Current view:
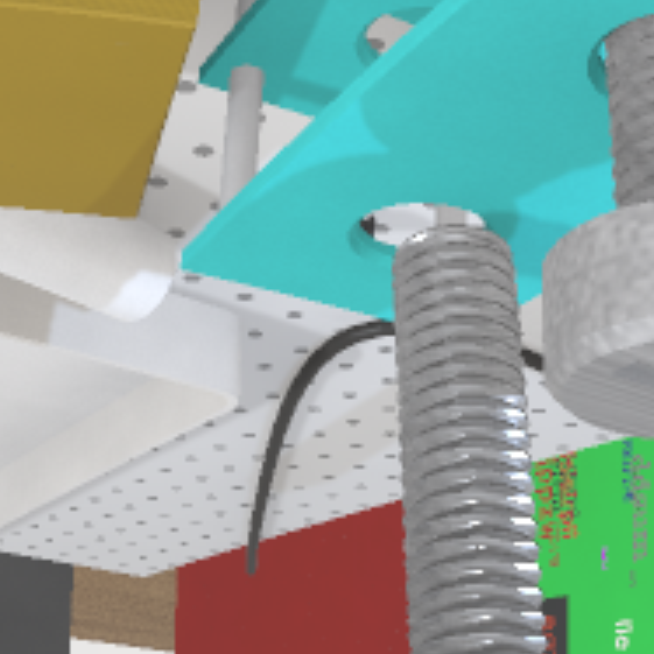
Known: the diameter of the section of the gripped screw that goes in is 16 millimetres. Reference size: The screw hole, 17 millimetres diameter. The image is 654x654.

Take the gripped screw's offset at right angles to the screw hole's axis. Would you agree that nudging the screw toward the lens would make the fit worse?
Yes
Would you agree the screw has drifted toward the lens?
Yes
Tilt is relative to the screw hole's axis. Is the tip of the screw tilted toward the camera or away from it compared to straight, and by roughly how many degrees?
Away from the camera, 9°
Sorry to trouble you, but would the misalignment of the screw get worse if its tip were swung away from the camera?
Yes
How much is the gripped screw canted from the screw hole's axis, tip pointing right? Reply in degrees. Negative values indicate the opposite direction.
-3
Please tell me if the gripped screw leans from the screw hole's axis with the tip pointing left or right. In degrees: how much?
Left, 3°
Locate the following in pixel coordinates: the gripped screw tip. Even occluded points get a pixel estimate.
(452, 258)
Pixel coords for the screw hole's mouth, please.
(421, 239)
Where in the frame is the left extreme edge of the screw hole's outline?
(357, 239)
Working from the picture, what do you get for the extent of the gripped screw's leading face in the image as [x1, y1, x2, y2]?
[396, 224, 508, 289]
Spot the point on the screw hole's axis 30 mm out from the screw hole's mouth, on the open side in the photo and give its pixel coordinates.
(420, 449)
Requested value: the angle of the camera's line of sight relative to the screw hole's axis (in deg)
61°
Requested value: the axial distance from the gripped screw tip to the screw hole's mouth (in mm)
5 mm
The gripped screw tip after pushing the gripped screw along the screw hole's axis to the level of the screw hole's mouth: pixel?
(452, 227)
